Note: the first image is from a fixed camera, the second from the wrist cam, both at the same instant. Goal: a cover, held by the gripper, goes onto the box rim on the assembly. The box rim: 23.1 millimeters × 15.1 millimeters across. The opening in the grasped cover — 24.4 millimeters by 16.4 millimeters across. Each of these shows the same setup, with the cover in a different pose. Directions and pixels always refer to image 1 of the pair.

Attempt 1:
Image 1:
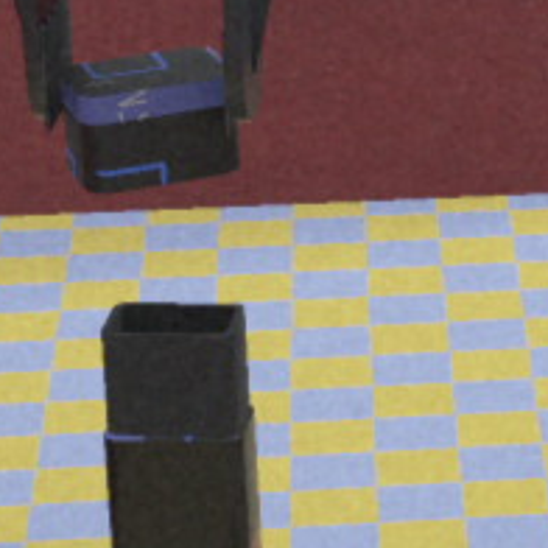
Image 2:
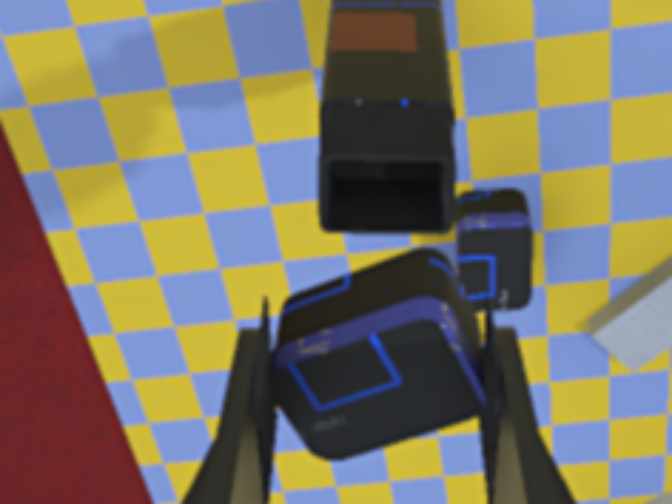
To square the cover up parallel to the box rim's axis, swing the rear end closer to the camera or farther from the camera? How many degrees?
0°
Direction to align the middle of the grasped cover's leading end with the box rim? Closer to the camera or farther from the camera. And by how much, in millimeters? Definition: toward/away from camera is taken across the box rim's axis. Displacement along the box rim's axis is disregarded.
Farther, 3.5 mm
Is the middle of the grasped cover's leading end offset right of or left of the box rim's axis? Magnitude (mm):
Left, 1.6 mm
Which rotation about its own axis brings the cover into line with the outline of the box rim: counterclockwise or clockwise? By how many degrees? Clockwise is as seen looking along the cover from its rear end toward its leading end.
Clockwise, 26°
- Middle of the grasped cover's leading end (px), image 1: [154, 167]
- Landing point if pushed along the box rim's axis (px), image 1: [164, 327]
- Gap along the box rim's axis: 29.4 mm

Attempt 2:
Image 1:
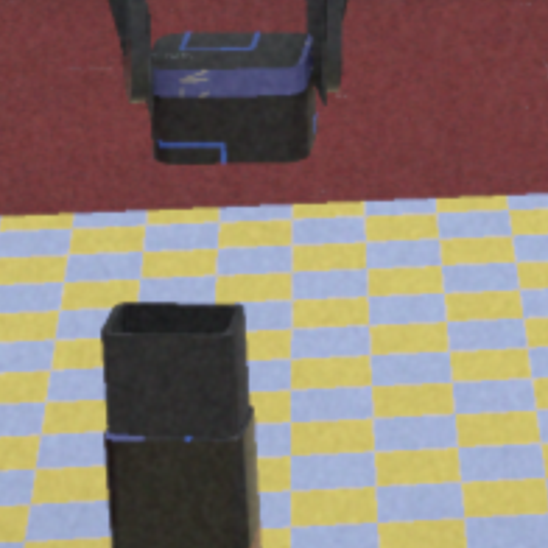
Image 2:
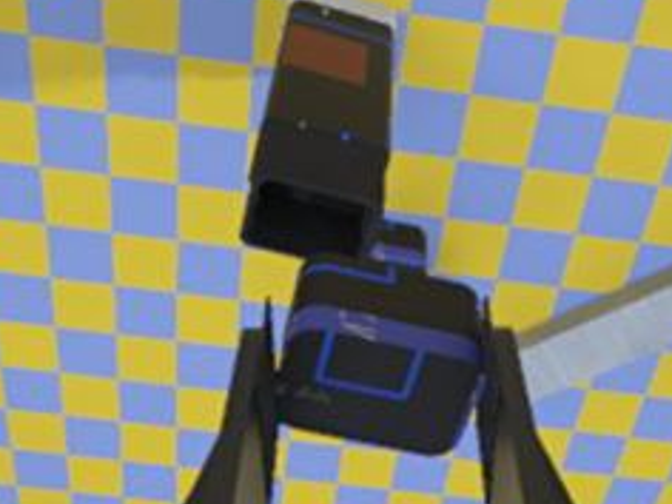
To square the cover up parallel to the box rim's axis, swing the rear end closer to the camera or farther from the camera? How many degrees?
Farther, 1°
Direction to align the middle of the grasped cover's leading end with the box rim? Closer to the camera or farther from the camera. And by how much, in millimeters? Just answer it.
Closer, 4.2 mm
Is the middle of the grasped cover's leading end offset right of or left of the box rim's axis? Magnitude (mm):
Right, 12.4 mm
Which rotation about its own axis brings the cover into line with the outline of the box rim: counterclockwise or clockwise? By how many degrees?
Clockwise, 2°
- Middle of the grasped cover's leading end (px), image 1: [236, 144]
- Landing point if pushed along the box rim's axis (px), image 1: [244, 305]
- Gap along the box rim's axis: 30.0 mm
